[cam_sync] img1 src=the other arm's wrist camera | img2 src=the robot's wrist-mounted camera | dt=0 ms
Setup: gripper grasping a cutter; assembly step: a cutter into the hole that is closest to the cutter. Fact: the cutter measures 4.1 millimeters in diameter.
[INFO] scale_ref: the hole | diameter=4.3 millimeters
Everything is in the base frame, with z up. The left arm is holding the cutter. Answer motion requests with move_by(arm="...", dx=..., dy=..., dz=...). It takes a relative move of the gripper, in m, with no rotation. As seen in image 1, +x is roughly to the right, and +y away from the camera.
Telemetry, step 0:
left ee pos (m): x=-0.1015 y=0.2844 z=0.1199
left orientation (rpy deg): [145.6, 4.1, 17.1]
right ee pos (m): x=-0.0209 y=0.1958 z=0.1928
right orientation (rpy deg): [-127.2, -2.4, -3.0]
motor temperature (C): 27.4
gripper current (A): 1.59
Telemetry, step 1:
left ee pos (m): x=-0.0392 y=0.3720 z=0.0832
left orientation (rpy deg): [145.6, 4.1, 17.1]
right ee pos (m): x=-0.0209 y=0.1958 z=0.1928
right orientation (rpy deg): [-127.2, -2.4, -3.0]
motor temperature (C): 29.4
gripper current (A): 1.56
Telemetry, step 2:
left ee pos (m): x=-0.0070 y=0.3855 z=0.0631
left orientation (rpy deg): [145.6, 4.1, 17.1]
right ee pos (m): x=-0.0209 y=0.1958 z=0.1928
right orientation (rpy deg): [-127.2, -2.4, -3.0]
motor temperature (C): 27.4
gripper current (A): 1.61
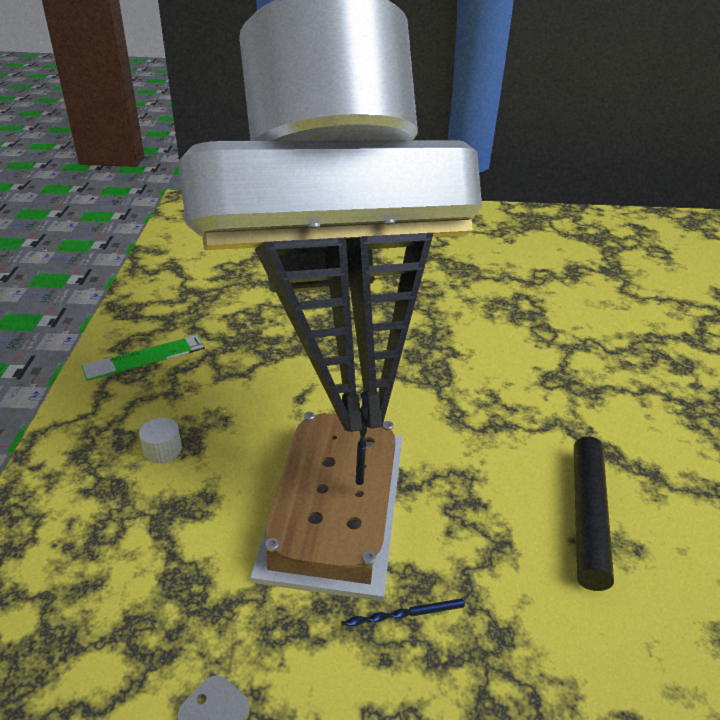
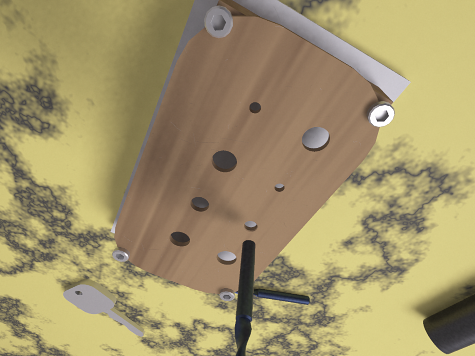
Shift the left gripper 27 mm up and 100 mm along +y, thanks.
move_by(arm="left", dx=0.0000, dy=0.1000, dz=0.0270)
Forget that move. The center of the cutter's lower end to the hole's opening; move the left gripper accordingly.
move_by(arm="left", dx=0.0001, dy=-0.0001, dz=-0.0078)
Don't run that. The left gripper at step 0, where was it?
x=-0.1015 y=0.2844 z=0.1199
